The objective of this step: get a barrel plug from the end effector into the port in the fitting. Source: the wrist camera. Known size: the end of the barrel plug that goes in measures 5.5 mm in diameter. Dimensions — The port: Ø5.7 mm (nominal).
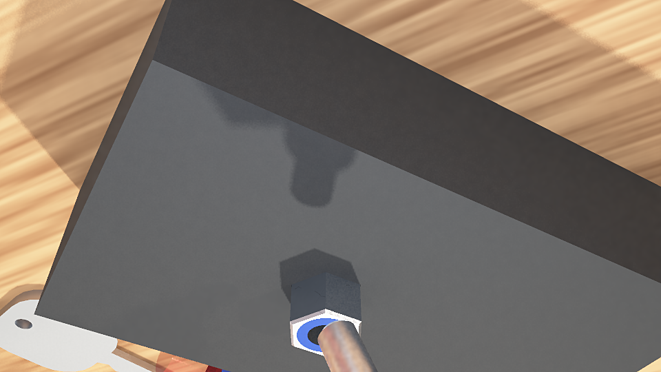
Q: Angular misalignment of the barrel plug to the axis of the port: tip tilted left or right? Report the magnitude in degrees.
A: Left, 21°
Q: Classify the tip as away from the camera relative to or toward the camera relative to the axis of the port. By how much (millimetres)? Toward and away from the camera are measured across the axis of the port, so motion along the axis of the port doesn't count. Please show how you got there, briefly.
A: Tip at (334,329), port at (325,335)
Gap along the axis ≈ 6.8 mm
Pushed straight in, it lands at (334,290)
Its miss has a component of 45.0 px toward the camera
Scale that way ≈ 4.0 px/mm
Offset = 45.0 / 4.0 = 11.2 mm
Final answer: Toward, 11.2 mm
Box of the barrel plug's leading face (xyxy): [321, 320, 347, 339]
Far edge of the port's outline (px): (325,346)
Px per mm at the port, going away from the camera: 3.7
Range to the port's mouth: 11.1 cm
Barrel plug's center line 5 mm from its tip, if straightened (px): (334,361)
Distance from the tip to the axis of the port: 11.3 mm
